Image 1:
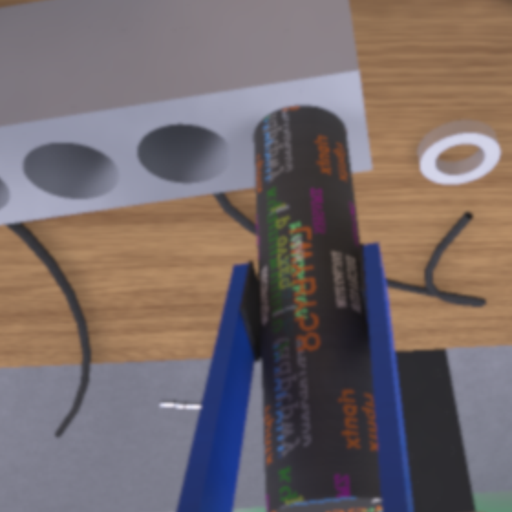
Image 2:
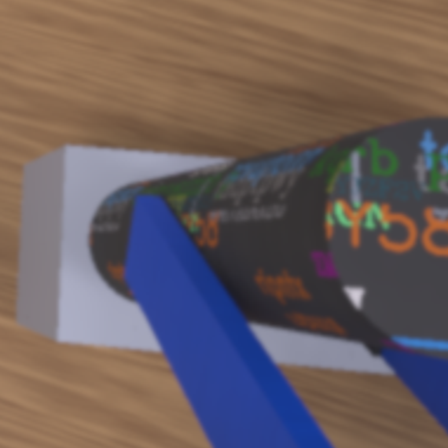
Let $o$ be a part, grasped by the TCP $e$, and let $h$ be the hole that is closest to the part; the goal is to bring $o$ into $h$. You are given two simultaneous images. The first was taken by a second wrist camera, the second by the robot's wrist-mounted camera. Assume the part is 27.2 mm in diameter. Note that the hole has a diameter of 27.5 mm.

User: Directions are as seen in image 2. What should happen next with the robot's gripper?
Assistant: It's lined up and straight, so push it straight in.
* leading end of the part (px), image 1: (300, 138)
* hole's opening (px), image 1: (300, 137)
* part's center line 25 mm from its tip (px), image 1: (306, 207)
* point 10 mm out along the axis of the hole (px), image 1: (302, 164)
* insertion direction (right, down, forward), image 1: [-0.08, -0.83, 0.55]
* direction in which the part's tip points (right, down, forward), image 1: [-0.08, -0.83, 0.55]
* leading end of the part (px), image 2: (151, 243)
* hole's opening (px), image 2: (151, 243)
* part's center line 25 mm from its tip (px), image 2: (192, 242)
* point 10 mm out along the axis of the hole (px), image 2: (166, 242)
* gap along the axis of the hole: 0 mm
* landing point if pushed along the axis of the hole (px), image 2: (151, 243)
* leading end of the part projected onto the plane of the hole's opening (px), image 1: (300, 137)
